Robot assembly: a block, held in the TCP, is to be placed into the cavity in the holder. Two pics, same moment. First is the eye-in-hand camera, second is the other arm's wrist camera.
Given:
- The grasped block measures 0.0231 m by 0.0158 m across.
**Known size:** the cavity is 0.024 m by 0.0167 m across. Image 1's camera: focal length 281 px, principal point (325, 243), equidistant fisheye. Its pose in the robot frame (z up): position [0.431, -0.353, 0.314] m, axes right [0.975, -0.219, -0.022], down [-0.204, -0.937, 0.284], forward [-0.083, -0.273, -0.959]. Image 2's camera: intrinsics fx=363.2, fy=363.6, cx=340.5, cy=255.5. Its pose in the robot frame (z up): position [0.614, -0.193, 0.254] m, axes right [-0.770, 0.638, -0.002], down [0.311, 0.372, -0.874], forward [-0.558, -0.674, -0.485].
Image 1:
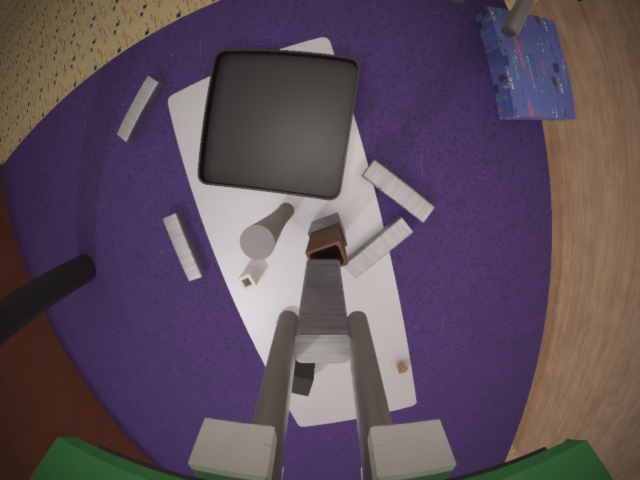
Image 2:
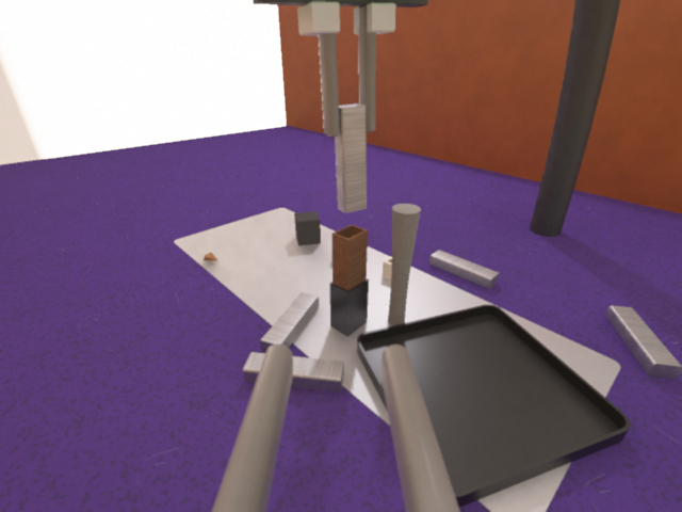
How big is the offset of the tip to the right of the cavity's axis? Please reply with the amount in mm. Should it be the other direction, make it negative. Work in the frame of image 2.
2
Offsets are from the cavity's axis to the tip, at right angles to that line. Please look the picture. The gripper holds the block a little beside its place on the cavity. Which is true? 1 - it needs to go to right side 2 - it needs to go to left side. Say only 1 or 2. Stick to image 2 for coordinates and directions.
2
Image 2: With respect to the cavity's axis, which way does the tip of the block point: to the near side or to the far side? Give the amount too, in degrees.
1° to the near side
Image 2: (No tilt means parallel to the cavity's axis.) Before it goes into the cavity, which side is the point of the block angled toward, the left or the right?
It's angled toward the right.
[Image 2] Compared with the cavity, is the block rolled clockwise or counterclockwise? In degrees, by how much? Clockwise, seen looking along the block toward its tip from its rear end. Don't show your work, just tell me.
21° clockwise
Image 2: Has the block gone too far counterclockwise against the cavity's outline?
No
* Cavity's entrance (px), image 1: (326, 258)
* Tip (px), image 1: (323, 270)
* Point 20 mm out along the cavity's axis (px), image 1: (326, 268)
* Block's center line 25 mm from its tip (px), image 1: (322, 286)
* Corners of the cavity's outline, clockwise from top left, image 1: (308, 254), (337, 243), (344, 263), (316, 273)
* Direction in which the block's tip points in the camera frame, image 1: [-0.01, -0.31, 0.95]
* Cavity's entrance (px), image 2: (350, 231)
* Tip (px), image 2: (352, 208)
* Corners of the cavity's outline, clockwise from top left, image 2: (334, 233), (351, 225), (365, 230), (348, 238)
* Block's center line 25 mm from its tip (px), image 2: (351, 181)
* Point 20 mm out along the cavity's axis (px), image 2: (350, 211)
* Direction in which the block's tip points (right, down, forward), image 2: [0.04, 0.88, 0.47]
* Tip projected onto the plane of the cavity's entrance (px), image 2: (351, 231)
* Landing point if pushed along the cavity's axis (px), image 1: (323, 259)
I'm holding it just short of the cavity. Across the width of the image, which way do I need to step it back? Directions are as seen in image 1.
To the right.
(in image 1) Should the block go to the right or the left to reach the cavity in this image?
The right
